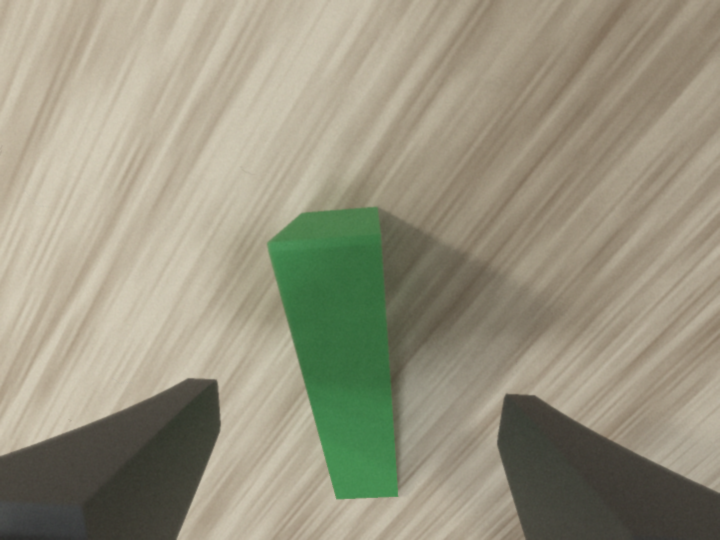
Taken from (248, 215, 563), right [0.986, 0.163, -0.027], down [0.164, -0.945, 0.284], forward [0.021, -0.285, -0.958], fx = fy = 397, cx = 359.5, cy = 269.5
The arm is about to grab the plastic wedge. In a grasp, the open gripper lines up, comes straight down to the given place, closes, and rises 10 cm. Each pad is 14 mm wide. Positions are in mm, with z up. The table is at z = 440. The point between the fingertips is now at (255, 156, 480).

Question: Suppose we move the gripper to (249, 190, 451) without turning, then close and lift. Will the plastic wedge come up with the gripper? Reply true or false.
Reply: true

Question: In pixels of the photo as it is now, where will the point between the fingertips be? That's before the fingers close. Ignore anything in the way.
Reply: (358, 243)

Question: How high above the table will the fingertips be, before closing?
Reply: 11 mm

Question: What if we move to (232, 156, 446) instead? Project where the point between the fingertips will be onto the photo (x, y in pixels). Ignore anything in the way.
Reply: (290, 333)
